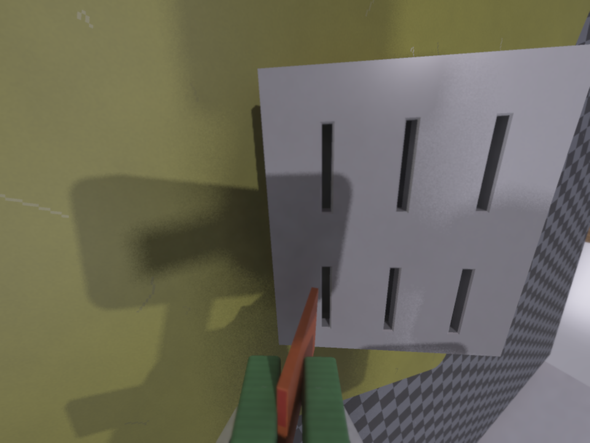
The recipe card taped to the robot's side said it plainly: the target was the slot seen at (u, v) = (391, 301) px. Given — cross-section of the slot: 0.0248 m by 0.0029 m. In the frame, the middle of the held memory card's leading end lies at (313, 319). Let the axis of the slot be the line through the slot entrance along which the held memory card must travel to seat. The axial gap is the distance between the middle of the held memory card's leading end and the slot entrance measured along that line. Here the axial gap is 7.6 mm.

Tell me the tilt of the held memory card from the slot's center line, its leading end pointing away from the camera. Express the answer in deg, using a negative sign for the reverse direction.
2.8
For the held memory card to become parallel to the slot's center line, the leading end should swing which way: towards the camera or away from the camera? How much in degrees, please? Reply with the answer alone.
Towards, 2.8°
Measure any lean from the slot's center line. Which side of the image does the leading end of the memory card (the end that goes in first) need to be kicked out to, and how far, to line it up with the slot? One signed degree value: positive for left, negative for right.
9.2°
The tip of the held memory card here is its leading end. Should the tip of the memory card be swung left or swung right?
It should be swung left.
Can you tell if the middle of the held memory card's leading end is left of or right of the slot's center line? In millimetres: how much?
Left, 25.8 mm
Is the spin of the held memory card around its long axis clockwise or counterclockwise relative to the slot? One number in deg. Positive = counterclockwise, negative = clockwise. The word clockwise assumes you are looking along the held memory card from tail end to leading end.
-3.4
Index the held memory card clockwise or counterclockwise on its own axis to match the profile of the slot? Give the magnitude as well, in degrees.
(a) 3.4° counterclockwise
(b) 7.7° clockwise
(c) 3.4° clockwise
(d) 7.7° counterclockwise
a
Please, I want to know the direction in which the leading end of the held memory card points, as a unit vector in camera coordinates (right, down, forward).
[0.26, -0.31, 0.91]
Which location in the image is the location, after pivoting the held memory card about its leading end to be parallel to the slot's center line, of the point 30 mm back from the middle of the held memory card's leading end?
(309, 427)
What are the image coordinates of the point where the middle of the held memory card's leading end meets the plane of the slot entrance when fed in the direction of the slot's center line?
(313, 303)
